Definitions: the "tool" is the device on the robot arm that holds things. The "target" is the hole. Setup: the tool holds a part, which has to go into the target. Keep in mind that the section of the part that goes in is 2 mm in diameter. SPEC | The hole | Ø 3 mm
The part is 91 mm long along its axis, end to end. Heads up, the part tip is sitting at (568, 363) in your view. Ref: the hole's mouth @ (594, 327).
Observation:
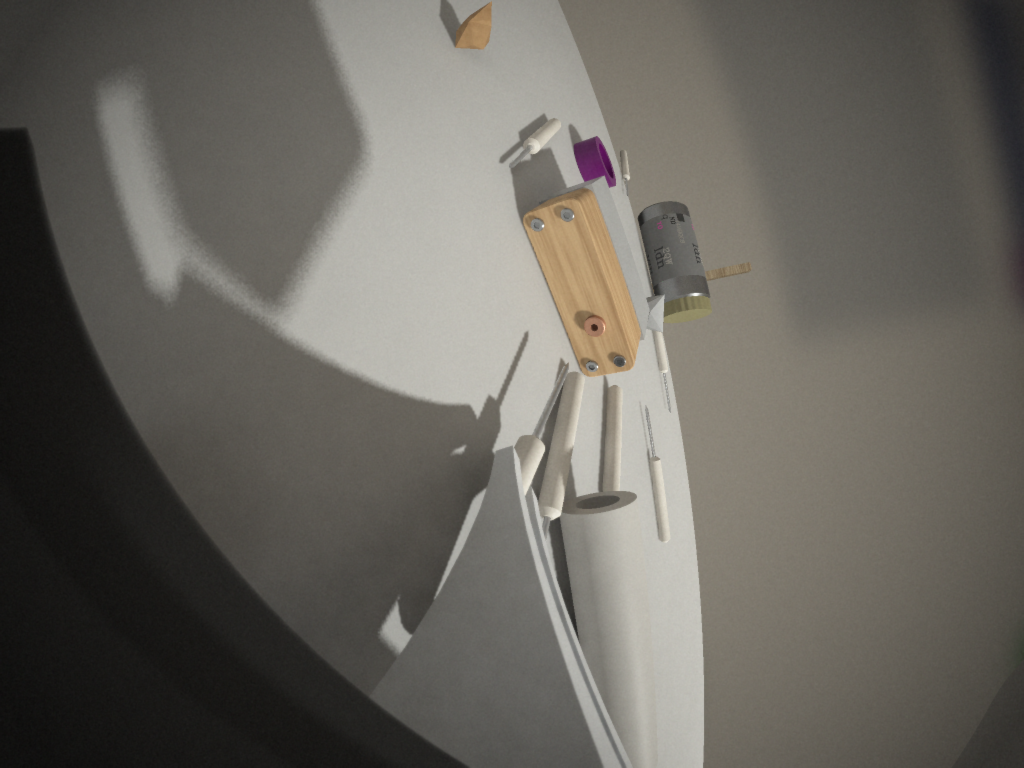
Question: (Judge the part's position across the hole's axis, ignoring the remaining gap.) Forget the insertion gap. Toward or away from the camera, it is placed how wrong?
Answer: Too much toward the camera

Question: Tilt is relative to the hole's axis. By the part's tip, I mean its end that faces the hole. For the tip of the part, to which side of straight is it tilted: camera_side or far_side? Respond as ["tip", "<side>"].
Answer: ["tip", "camera_side"]

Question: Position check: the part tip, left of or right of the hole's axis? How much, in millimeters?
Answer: 3.0 mm left

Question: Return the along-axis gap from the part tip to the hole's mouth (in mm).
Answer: 32.7

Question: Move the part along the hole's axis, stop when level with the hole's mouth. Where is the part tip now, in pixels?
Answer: (588, 319)

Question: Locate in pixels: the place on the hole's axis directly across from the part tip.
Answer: (575, 372)
